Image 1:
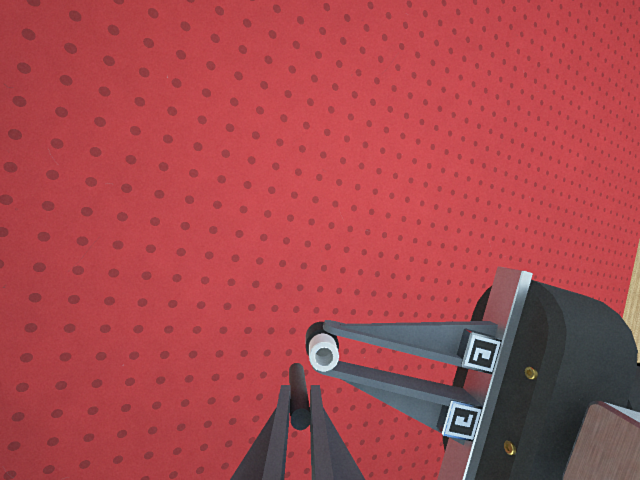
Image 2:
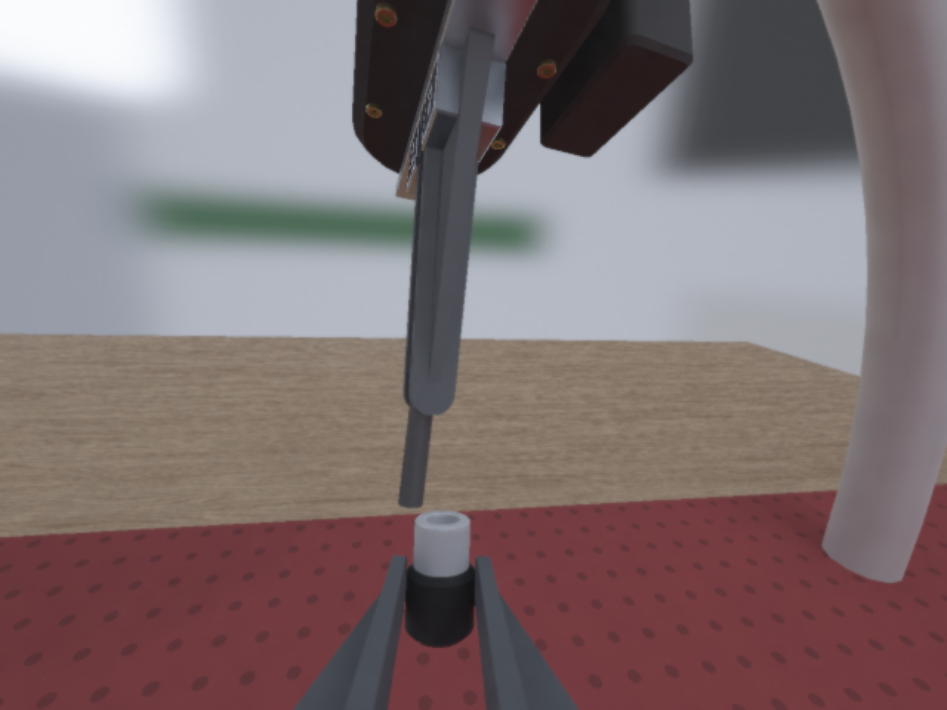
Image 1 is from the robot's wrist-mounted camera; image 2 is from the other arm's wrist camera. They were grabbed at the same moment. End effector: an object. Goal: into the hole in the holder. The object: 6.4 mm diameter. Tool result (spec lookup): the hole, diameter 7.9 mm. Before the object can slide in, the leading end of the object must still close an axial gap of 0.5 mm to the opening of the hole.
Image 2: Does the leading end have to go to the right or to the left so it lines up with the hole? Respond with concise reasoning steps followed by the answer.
Leading end at (410, 503), hole at (442, 518)
Gap along the axis ≈ 0.5 mm
Pushed straight in, it lands at (410, 505)
Its miss has a component of 32.6 px to the left
Scale that way ≈ 4.12 px/mm
Offset = 32.6 / 4.12 = 7.9 mm
Final answer: right
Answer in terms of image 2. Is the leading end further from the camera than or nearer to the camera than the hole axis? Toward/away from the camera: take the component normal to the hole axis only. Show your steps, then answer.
Image 2: leading end at (410, 503), hole at (442, 518)
Image 1: leading end at (296, 370), hole at (324, 357)
Let g be the gap along the axis, d the offset away from image 2's camera, and s the offset to the right in image 2
s ≈ -7.9 mm
In image 2 it looks 3.4 mm out along the axis: 0.95 g + 0.3 d + 0.01 s = 3.4
In image 1 it looks -12.5 mm across the axis (right is positive): -0.92 d + 0.38 s = -12.5
Solving: g = 0.4 mm, d = 10.3 mm
Final answer: further
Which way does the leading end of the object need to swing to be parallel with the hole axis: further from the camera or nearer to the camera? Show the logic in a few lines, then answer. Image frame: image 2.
If it were straight, the object would be seen about 74° from end-on
It's seen about 71° from end-on
Its back end leans 74 - 71 = 3° nearer to the camera, so its leading end points further from the camera
Final answer: nearer
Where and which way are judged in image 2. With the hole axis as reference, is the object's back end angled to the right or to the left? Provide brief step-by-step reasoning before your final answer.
Leading end at (410, 503)
20 mm back along its center line: (419, 425)
If it were straight, that would be at (413, 424)
The difference has a component of 6.3 px to the right
At about 3.88 px/mm, that's 6.3 / 3.88 = 1.6 mm
Its back end leans asin(1.6 / 20) = 5° that way, so its leading end points to the left
Final answer: right
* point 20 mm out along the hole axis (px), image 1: (328, 382)
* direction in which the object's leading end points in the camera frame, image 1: [-0.11, 0.06, 0.99]
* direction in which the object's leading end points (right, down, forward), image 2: [-0.11, 0.99, -0.05]
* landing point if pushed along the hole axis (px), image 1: (296, 369)
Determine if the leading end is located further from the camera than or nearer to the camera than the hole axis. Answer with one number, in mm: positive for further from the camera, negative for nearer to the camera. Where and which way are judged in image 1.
4.8
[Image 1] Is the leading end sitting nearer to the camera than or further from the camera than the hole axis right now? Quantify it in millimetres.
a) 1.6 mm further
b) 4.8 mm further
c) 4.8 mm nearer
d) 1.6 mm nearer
b
